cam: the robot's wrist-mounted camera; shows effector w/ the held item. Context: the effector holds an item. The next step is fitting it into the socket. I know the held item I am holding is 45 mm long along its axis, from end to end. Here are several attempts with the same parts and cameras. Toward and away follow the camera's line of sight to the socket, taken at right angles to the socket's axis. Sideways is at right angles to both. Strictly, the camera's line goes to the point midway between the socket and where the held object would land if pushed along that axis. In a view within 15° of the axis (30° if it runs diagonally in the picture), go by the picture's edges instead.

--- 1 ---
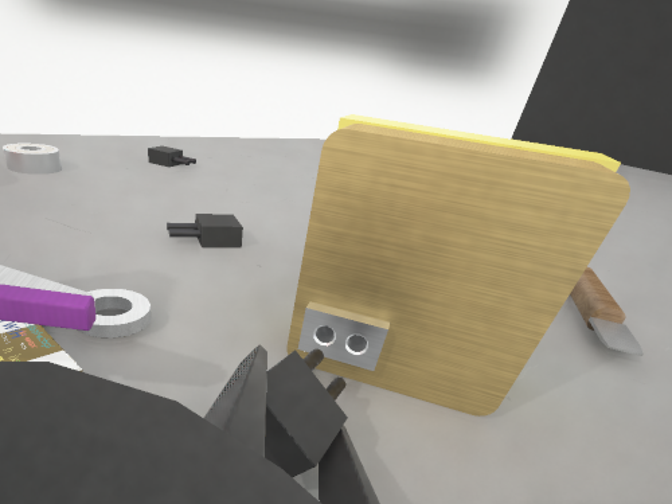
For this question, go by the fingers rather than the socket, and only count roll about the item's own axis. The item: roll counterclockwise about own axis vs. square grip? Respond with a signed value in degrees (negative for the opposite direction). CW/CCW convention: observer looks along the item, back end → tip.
-0.1

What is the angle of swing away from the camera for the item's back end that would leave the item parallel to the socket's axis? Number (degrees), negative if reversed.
4.5

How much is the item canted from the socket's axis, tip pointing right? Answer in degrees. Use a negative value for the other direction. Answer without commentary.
9.2

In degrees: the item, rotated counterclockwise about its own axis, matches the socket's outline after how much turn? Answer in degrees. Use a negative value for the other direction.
35.8

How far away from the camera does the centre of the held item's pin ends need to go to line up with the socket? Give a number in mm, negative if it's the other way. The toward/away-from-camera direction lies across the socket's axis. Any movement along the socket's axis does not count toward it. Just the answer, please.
-1.8

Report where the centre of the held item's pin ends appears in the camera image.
(328, 369)

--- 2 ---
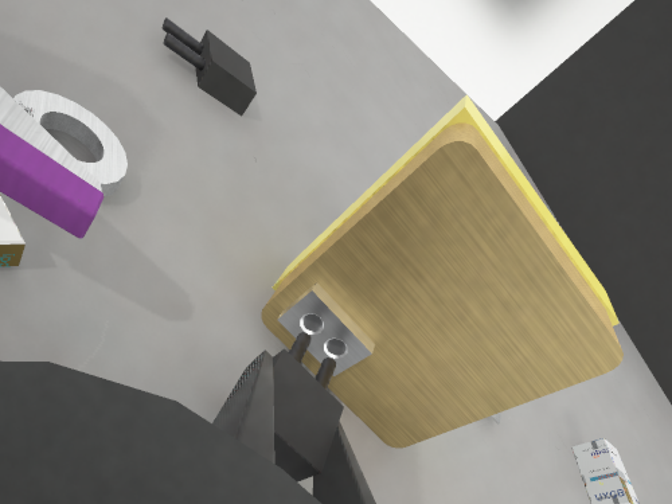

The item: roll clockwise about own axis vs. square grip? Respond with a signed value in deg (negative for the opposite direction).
0.0

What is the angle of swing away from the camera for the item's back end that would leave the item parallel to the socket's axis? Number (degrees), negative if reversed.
0.0

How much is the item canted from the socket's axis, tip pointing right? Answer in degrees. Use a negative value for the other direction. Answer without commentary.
0.0

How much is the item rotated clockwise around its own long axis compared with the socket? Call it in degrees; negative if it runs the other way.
0.0

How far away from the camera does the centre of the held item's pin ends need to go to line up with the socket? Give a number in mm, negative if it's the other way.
0.0

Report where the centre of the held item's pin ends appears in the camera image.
(317, 351)

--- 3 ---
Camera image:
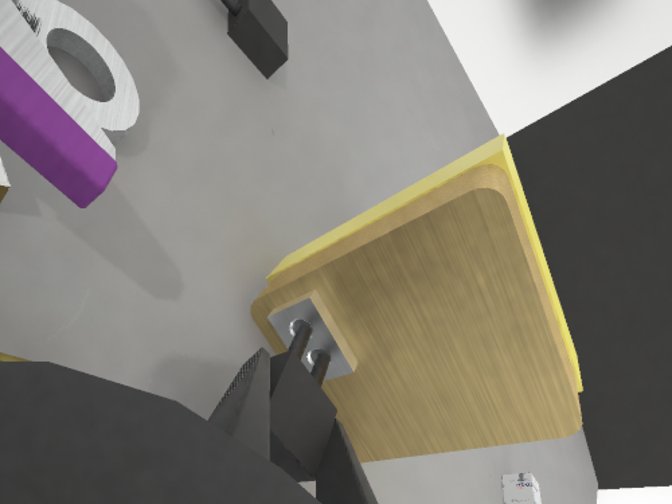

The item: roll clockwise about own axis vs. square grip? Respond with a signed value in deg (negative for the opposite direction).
14.2

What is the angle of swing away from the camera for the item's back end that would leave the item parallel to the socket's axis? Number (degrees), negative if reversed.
-4.0

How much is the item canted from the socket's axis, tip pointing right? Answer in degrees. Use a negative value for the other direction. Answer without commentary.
-6.2

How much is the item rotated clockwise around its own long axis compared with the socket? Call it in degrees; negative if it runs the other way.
1.1

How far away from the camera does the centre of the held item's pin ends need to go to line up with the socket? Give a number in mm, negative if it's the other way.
3.1

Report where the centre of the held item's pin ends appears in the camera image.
(314, 344)

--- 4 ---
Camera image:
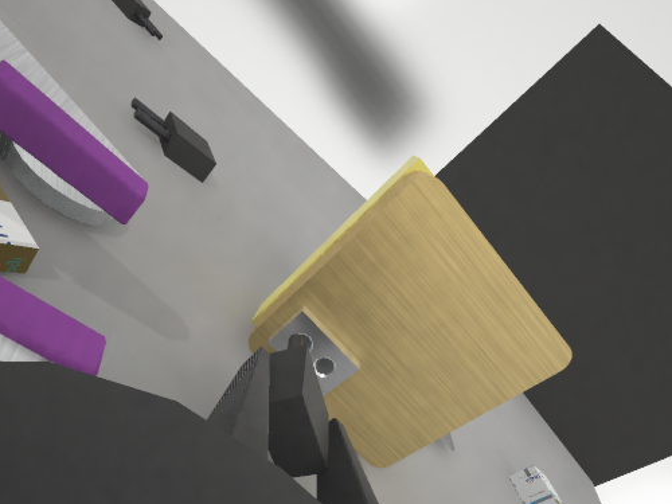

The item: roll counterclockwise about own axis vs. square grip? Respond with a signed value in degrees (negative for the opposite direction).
-27.9

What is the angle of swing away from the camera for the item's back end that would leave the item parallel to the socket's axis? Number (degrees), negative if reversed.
-1.1

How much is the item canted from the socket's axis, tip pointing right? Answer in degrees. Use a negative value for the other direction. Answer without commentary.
-3.4

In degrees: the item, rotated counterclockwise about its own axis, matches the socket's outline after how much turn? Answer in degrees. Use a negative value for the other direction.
28.0

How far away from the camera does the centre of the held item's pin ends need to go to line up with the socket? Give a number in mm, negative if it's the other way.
3.9

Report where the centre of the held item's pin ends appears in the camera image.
(300, 355)

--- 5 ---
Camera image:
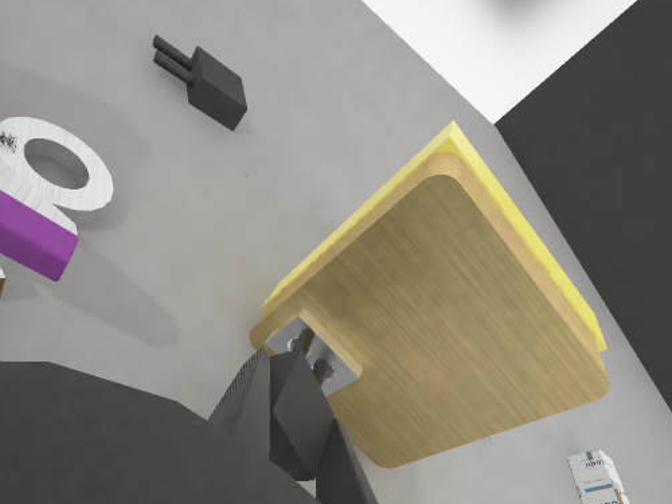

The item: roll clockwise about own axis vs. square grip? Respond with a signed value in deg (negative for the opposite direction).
21.2

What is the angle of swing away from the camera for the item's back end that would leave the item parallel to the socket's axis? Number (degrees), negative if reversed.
0.6

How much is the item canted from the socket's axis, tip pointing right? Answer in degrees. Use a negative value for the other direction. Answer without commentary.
-1.6

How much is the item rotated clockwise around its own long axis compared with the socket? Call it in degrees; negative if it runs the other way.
21.2

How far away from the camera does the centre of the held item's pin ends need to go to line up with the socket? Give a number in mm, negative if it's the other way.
5.6

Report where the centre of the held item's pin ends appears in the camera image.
(314, 350)

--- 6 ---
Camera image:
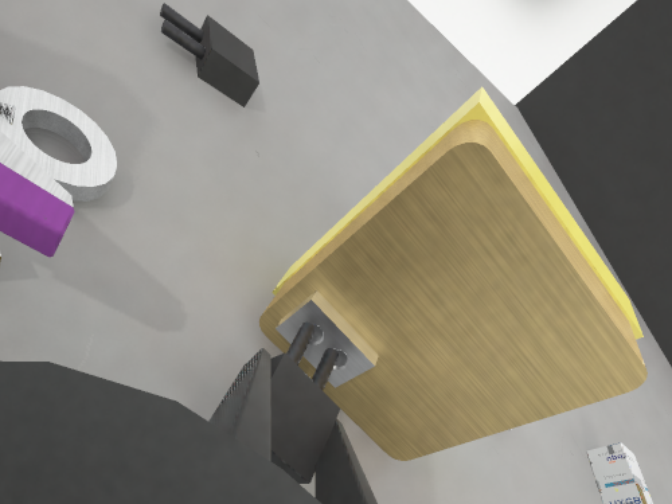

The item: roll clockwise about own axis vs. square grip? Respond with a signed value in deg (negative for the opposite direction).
7.7

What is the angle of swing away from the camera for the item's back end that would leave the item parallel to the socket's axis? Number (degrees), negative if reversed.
-10.9

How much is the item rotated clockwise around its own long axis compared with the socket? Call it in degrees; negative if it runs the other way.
7.3

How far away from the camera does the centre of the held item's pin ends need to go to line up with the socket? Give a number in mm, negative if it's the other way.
2.6

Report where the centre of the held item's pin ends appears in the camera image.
(320, 340)

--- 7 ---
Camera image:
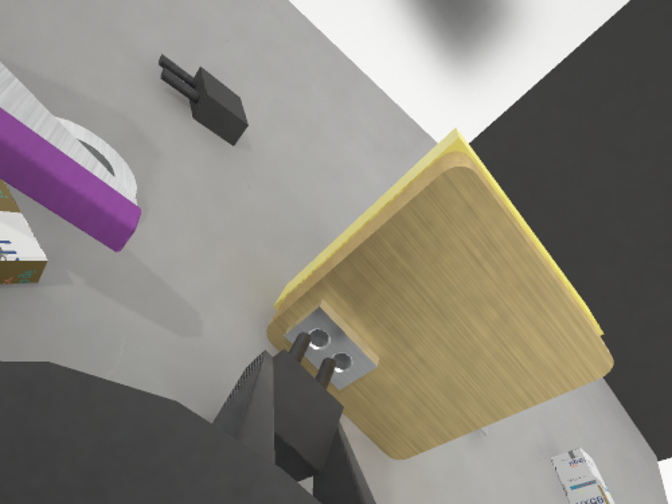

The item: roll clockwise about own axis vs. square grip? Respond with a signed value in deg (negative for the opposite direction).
0.0

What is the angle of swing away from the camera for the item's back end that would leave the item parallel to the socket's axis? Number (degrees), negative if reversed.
-4.2

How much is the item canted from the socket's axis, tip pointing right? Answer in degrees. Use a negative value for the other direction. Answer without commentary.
2.8

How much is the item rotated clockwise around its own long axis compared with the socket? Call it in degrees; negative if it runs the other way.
0.0

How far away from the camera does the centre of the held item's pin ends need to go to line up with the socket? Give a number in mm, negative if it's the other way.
4.8

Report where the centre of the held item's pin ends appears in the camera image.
(317, 351)

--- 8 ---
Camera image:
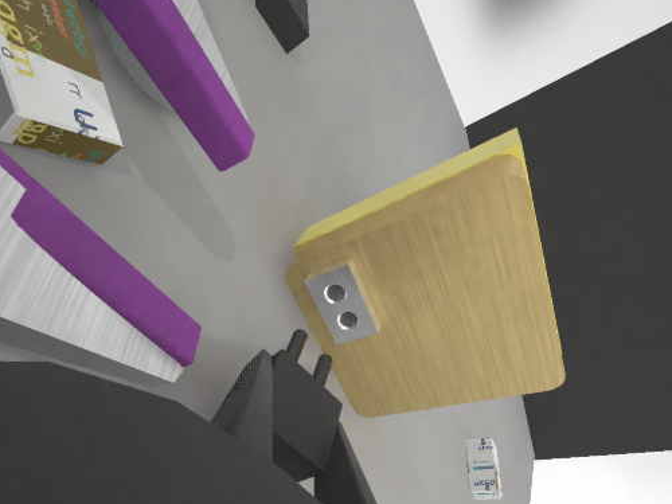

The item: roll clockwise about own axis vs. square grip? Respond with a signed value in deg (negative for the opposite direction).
0.4

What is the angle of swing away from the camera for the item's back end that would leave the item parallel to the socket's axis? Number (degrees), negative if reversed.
-0.9

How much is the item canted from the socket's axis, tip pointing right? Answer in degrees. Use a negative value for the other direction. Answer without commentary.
-2.1

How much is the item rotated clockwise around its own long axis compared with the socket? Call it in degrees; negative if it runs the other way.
-18.0

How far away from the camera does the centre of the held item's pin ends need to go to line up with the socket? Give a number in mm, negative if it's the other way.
1.1

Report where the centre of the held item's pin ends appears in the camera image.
(313, 347)
